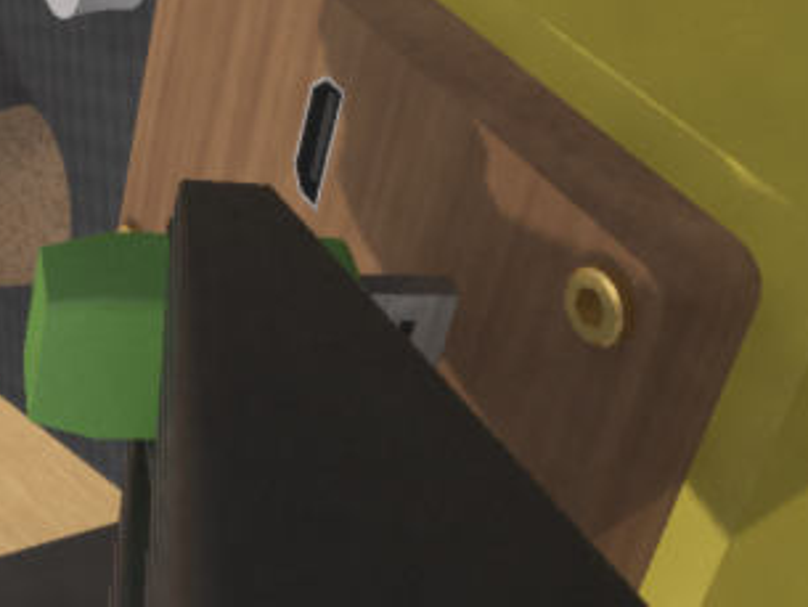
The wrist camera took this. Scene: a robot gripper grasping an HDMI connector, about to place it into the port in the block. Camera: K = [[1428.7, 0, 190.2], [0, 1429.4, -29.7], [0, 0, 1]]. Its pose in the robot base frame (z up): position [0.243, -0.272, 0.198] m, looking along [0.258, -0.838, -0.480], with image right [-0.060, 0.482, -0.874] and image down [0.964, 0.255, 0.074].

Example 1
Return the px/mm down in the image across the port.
9.2

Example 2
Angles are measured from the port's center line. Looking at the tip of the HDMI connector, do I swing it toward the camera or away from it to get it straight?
Away

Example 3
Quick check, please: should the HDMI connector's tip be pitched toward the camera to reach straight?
No

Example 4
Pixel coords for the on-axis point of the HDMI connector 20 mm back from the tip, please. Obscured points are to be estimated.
(222, 336)

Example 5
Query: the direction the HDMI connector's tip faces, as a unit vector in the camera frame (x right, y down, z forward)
[0.97, 0.07, 0.22]

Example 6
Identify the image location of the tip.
(434, 339)

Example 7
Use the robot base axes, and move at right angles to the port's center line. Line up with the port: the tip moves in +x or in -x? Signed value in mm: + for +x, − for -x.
-7.6

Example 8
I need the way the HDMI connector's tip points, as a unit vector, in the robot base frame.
[0.06, 0.30, -0.95]

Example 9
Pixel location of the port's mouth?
(316, 138)

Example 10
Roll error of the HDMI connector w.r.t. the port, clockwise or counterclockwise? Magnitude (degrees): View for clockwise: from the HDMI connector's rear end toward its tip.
Clockwise, 1.3°

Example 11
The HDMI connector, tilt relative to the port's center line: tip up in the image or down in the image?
Down

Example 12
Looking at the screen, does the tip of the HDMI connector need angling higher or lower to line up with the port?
Higher

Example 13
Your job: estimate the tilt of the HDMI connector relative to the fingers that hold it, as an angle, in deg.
88.3°

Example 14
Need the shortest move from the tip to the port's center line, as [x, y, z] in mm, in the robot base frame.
[-7.6, -29.4, 0.0]

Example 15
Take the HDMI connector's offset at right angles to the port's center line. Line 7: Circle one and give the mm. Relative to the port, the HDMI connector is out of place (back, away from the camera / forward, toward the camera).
Forward, toward the camera, 21.5 mm

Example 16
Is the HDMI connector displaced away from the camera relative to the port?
No

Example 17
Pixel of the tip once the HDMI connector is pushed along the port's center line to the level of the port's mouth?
(484, 326)

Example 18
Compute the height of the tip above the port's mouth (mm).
5.9 mm
